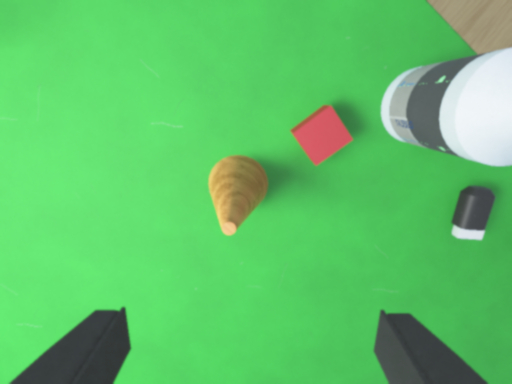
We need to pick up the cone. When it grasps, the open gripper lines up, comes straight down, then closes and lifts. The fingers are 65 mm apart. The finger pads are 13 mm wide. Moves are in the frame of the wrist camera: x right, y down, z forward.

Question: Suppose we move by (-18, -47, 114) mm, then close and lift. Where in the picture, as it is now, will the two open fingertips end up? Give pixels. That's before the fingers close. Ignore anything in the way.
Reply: (176, 174) and (276, 175)

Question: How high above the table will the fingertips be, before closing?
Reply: 70 mm

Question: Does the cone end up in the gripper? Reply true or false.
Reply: false

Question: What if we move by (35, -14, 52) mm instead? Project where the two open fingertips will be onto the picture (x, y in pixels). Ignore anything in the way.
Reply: (259, 241) and (406, 243)

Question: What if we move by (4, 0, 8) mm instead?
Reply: (155, 314) and (378, 316)

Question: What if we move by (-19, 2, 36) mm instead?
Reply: (120, 287) and (288, 289)

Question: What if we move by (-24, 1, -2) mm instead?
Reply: (31, 334) and (285, 336)
